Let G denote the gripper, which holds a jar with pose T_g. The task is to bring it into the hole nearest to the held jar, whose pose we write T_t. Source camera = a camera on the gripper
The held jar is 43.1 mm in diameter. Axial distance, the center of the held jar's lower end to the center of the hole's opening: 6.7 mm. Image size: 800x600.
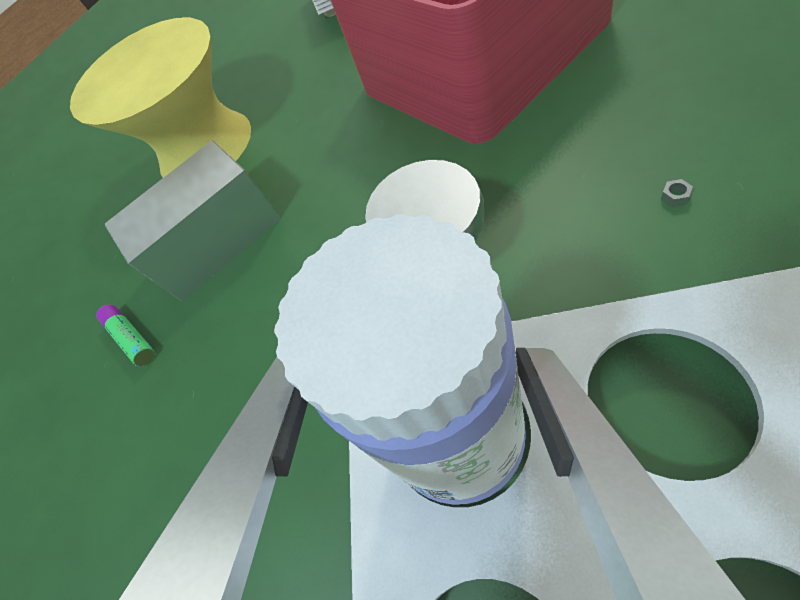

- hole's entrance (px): x=457, y=430
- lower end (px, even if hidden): x=456, y=432
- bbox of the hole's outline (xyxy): [389, 363, 530, 507]
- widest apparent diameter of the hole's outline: 144 px
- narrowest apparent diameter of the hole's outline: 141 px
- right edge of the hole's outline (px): x=530, y=425
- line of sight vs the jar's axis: 18°
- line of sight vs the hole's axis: 16°
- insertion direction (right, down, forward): [0.27, 0.47, 0.84]
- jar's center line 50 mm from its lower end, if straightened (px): x=421, y=382
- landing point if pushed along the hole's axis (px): x=459, y=437

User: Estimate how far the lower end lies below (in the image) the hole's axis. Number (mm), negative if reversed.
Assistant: 2

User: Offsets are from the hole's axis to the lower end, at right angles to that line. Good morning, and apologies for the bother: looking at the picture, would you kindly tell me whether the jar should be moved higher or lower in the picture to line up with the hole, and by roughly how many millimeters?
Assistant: Higher, by 2 mm

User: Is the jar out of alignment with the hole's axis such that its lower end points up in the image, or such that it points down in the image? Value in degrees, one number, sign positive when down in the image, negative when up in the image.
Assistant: 2

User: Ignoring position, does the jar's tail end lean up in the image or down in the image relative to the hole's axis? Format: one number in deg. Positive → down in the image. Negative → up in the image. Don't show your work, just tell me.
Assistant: -2
